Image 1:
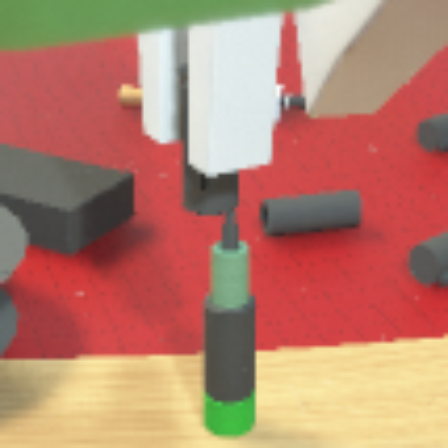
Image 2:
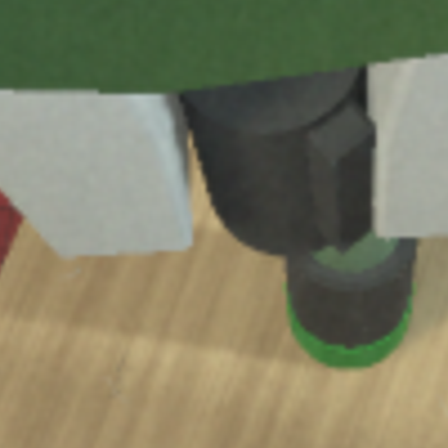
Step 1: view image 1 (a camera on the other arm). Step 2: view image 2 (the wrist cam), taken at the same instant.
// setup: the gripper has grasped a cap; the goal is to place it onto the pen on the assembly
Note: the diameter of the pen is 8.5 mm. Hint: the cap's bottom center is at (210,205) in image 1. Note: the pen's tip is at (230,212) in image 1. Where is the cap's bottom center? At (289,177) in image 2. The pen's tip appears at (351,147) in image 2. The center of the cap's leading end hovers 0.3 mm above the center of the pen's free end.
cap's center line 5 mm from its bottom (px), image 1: (210,183)
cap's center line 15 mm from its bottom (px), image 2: (278,114)
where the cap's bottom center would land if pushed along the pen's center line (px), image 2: (289,179)
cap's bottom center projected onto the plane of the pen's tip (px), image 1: (210,206)
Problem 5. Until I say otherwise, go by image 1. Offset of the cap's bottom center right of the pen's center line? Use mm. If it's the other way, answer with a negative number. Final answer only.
-4
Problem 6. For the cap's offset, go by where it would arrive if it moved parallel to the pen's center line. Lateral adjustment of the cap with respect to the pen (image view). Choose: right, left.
Right
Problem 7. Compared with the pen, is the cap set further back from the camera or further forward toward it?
Further back
